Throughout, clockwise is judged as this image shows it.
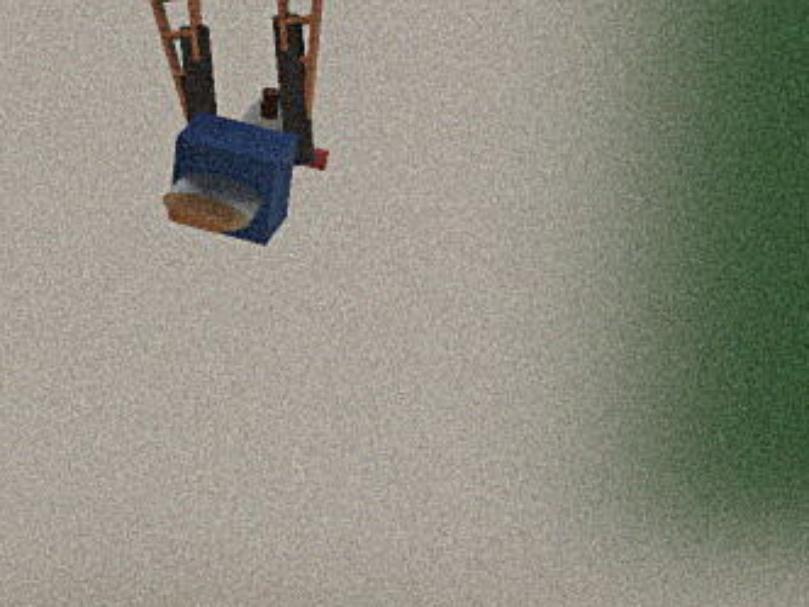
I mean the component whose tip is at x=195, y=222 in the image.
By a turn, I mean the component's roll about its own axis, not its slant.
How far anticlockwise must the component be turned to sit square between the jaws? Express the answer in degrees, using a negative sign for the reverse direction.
17
